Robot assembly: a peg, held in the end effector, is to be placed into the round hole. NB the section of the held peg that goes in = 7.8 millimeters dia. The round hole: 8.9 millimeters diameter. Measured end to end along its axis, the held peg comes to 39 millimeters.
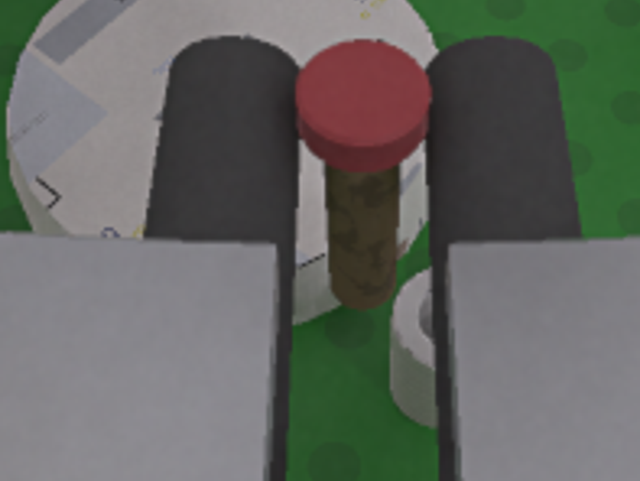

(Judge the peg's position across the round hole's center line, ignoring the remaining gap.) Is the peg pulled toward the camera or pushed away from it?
pulled
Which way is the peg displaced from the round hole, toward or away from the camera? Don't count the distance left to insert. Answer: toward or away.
toward
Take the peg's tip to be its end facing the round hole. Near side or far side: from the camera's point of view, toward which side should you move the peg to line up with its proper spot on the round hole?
Far side
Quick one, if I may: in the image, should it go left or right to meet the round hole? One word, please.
right
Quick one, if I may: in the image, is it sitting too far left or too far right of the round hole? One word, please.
left
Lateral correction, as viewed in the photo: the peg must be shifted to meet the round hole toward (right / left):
Right
